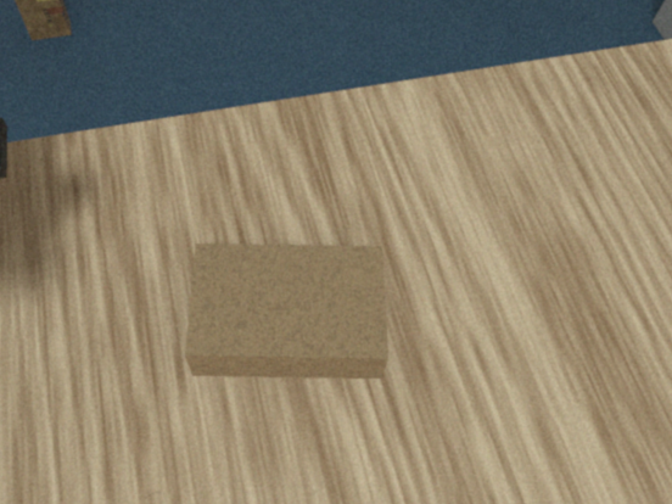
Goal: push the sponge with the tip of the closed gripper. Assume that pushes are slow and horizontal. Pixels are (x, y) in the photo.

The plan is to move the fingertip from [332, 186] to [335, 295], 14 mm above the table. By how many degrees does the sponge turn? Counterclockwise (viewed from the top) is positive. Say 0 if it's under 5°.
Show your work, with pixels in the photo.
In the photo, it goes mostly down.
The center of mass is at [287, 310].
The push's line passes right of the center of mass.
Pushing down, right of the center of mass, turns it clockwise.
Answer: -21
